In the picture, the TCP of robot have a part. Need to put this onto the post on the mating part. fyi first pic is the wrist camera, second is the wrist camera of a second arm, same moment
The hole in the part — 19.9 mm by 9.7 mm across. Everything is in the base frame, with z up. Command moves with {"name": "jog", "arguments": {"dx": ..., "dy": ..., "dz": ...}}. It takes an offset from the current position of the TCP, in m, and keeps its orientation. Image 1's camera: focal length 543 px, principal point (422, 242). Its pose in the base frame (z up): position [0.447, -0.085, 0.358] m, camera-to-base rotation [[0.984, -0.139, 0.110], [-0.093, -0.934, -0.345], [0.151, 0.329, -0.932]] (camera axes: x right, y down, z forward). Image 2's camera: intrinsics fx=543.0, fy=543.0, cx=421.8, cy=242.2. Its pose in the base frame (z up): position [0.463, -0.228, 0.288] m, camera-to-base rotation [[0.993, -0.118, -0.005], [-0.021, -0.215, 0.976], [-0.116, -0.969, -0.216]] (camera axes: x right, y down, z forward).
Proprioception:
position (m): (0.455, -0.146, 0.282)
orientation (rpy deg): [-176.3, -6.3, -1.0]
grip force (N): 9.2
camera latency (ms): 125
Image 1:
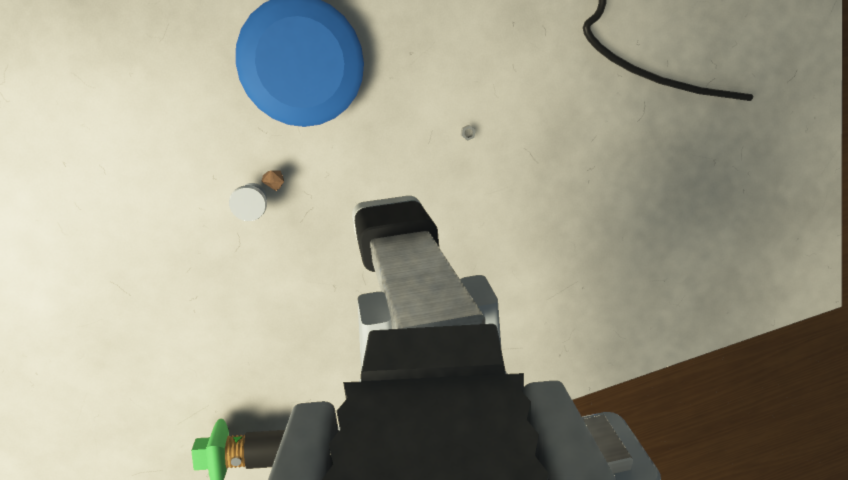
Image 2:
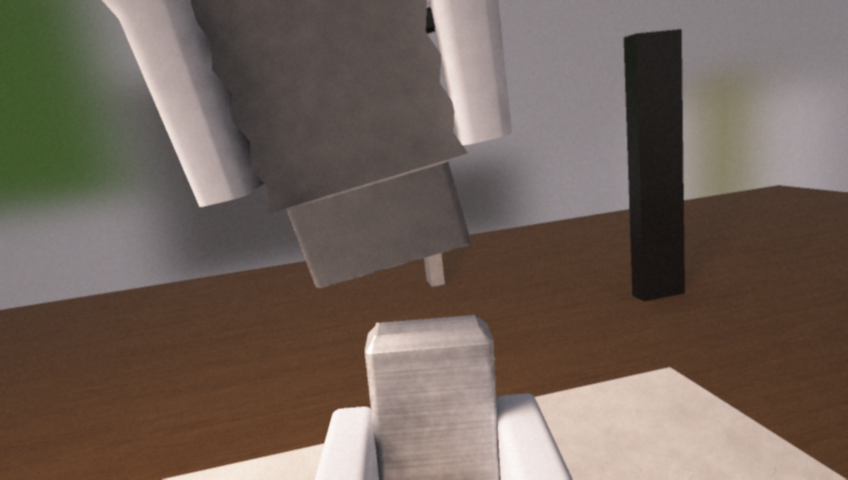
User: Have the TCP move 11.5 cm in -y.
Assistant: {"name": "jog", "arguments": {"dx": 0.000, "dy": -0.115, "dz": 0.000}}
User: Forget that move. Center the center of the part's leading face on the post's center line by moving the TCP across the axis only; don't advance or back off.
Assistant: {"name": "jog", "arguments": {"dx": 0.004, "dy": -0.004, "dz": 0.000}}
